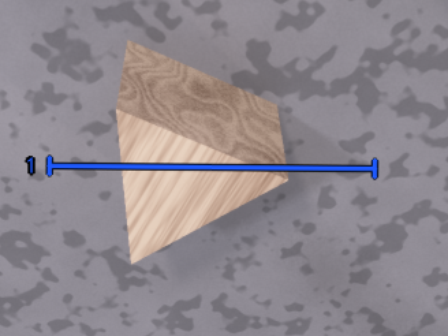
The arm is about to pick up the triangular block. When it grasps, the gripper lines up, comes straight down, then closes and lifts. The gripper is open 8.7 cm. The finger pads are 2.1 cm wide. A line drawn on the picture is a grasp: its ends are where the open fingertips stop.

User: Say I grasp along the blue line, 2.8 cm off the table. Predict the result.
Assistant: It's held firmly, and lifts cleanly.
